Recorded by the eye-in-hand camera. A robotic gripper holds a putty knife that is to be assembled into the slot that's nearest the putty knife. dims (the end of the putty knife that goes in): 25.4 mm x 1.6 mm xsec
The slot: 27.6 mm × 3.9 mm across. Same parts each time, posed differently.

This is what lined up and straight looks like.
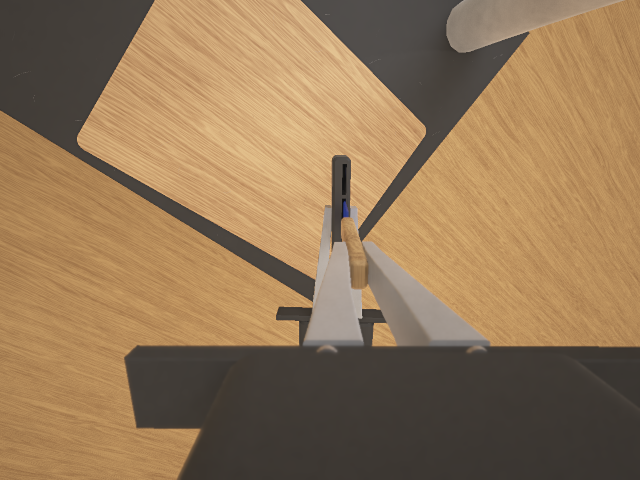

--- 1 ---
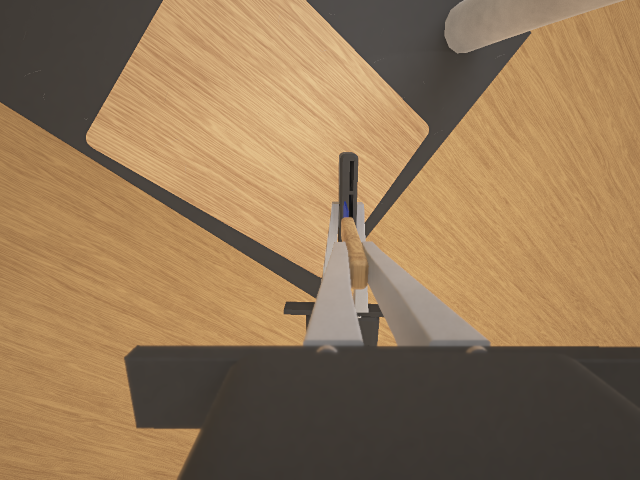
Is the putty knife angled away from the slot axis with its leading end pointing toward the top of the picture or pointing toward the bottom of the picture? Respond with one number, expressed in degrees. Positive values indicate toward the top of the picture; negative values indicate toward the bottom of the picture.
0

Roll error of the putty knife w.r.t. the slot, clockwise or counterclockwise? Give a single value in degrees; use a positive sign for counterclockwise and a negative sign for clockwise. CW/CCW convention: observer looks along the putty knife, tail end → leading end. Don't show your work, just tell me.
-1

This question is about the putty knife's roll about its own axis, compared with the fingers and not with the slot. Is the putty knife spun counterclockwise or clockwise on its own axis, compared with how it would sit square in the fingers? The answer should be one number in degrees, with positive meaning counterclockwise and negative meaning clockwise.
-1

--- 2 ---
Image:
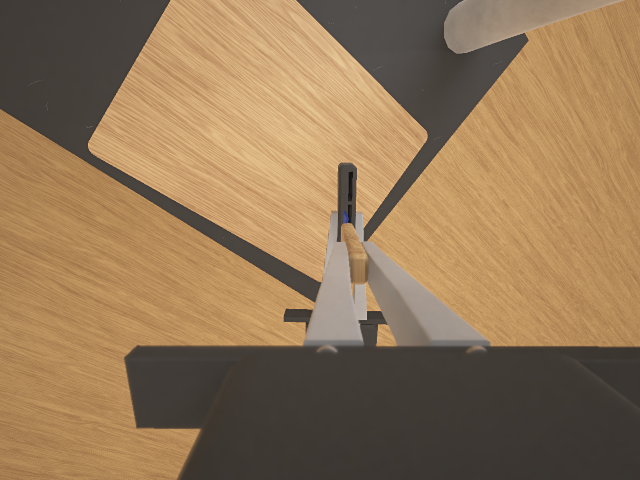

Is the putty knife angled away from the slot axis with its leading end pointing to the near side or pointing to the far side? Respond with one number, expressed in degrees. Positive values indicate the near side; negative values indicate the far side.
-5

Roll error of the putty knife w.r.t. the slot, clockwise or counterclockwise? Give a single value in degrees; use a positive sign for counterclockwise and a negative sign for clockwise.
0

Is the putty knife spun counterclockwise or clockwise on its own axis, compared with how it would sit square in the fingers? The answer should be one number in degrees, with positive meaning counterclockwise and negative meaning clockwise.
0

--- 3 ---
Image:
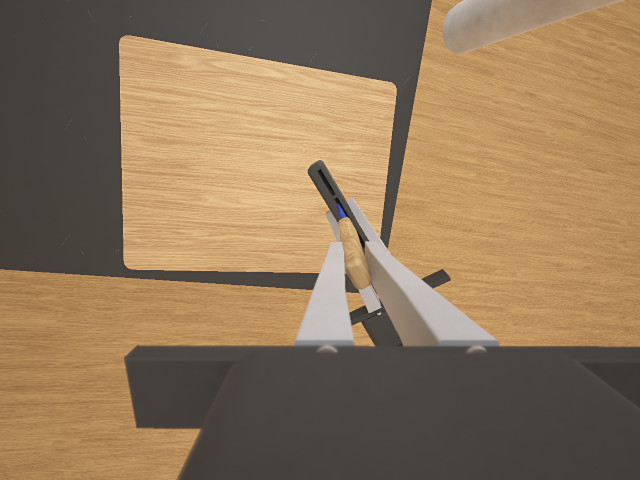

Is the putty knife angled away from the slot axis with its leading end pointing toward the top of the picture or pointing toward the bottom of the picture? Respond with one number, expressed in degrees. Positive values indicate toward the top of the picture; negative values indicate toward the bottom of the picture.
0

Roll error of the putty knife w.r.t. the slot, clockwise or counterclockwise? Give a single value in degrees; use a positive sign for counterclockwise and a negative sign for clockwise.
0

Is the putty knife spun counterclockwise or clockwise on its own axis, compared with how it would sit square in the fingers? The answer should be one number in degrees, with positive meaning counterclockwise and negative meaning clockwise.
31

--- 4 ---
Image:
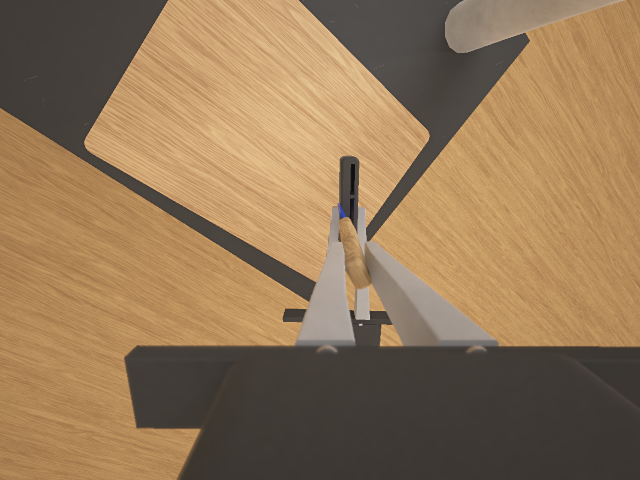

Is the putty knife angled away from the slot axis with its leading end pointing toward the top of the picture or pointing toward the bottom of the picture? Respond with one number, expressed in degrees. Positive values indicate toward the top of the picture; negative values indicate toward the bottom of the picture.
2

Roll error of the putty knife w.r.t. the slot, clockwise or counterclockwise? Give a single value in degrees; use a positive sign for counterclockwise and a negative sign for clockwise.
28

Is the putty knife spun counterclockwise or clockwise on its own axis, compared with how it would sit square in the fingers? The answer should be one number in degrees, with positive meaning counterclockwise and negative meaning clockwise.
28

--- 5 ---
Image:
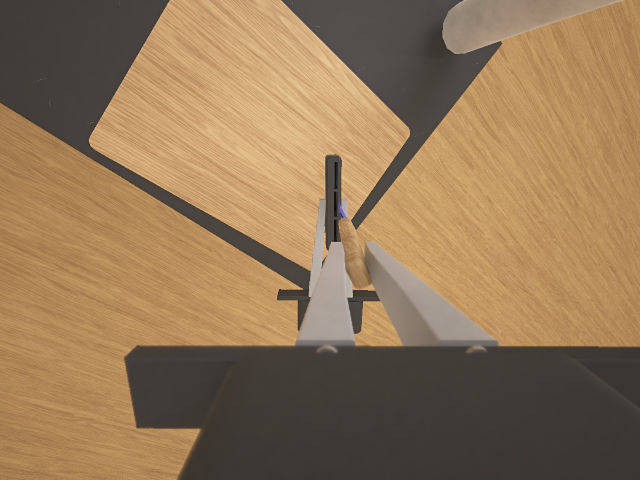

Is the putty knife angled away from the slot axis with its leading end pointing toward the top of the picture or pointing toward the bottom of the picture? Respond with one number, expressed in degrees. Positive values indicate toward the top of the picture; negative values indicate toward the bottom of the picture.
0

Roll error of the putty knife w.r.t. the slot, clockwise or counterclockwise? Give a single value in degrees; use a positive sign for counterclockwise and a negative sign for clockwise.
27

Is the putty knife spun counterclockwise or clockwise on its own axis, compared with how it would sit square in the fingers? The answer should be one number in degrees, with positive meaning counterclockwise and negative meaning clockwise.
27

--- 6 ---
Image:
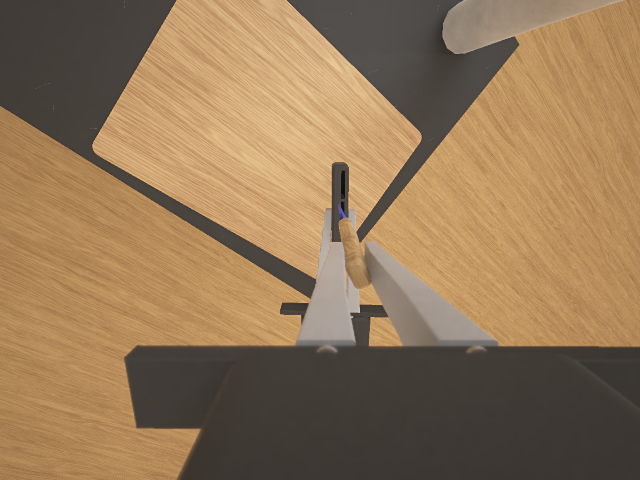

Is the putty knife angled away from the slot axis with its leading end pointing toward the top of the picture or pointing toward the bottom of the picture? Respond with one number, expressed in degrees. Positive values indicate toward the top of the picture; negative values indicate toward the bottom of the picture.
0

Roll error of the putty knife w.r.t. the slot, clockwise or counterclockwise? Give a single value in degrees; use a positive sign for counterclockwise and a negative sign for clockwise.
26

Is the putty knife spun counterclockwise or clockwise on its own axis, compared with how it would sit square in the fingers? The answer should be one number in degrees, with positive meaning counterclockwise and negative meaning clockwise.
26

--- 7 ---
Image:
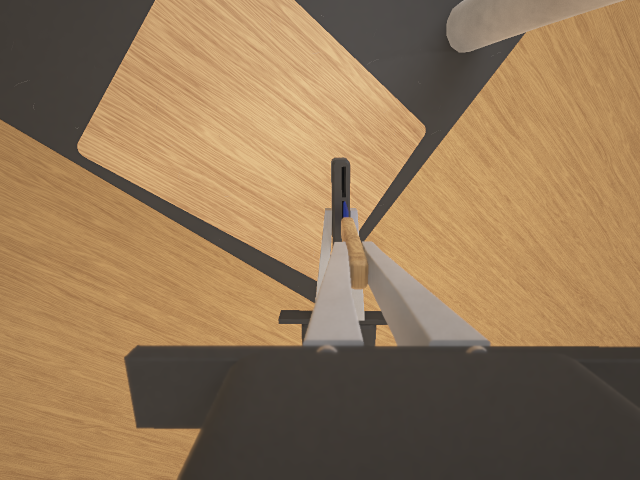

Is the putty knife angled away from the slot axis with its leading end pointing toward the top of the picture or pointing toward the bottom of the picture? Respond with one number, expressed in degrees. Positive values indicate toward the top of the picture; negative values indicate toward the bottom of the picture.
0

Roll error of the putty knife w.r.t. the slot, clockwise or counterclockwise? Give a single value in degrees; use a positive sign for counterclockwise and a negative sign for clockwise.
-1

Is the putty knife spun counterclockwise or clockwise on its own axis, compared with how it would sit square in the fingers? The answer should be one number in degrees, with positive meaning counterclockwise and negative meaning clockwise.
0
